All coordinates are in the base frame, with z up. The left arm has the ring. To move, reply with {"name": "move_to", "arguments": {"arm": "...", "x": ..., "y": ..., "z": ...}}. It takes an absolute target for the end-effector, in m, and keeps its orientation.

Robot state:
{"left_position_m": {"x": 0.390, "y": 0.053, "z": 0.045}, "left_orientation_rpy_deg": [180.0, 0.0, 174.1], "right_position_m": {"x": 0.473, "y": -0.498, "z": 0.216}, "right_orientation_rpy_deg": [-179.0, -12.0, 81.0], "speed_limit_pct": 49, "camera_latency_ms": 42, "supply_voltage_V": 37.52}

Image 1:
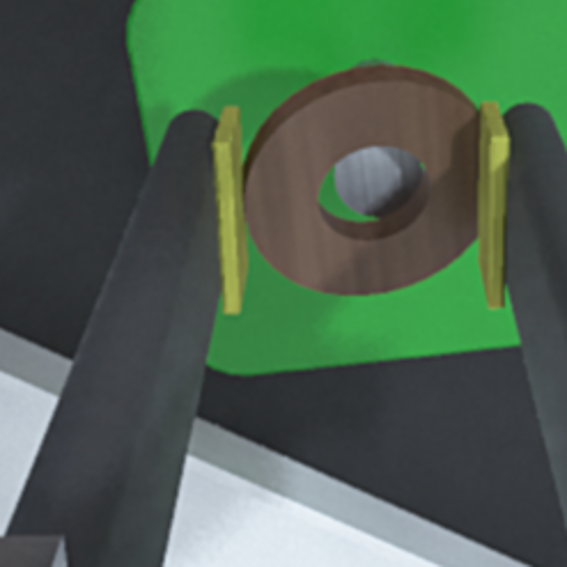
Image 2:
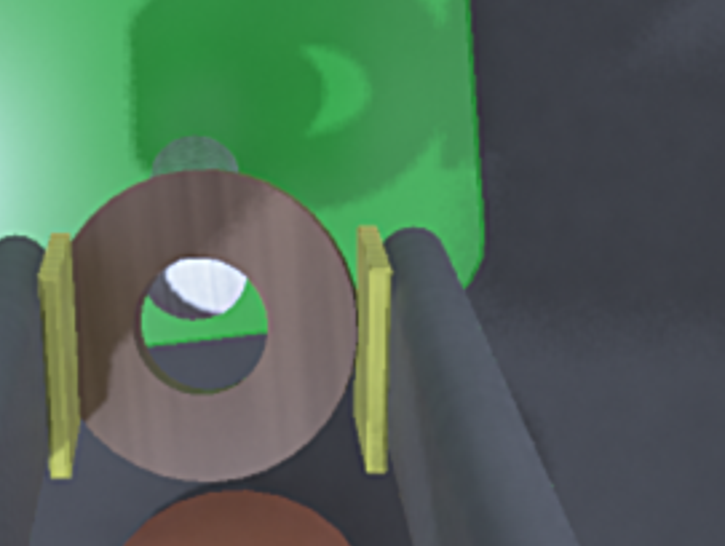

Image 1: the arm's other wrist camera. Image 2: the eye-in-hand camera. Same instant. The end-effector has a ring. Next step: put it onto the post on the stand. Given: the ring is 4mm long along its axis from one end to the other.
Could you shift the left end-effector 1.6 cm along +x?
{"name": "move_to", "arguments": {"arm": "left", "x": 0.406, "y": 0.053, "z": 0.045}}
